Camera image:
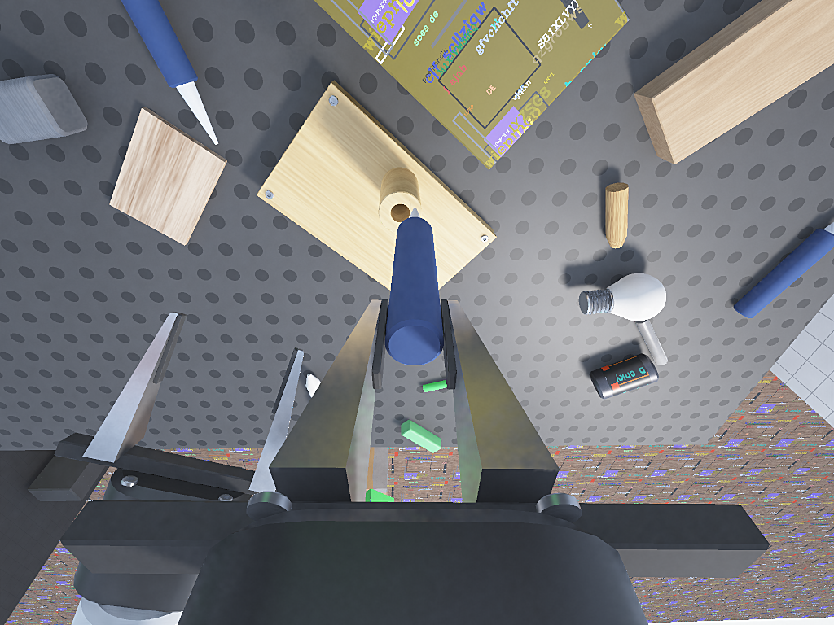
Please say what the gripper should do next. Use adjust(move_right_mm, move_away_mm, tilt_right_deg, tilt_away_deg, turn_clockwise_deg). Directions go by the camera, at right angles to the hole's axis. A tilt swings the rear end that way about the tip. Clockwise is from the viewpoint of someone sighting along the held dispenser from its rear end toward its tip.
adjust(-7.0, 5.3, 2, 3, 0)
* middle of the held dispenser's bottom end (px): (414, 209)
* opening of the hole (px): (400, 213)
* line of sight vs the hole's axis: 22°
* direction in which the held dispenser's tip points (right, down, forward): [0.01, -0.55, 0.83]
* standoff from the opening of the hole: 10 mm
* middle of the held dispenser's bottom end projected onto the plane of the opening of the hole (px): (414, 201)
